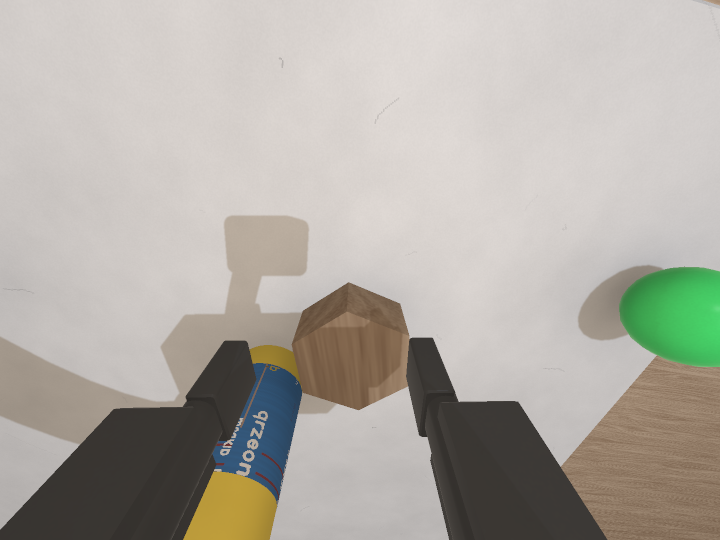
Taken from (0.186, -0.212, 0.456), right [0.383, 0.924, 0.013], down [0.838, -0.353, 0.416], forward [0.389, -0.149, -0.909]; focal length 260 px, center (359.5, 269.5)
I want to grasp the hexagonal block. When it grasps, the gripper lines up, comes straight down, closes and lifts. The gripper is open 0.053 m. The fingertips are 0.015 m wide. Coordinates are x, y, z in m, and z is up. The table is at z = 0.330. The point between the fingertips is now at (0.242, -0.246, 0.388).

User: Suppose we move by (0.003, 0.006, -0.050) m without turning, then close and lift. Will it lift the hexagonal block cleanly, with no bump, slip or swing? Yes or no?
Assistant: No

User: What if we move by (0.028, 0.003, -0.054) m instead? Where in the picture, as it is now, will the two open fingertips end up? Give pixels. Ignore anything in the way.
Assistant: (317, 324) and (410, 323)

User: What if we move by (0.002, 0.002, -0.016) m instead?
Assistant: (273, 333) and (406, 331)

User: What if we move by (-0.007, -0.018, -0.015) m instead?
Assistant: (217, 335) and (352, 333)

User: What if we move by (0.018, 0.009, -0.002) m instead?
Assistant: (302, 384) and (444, 381)
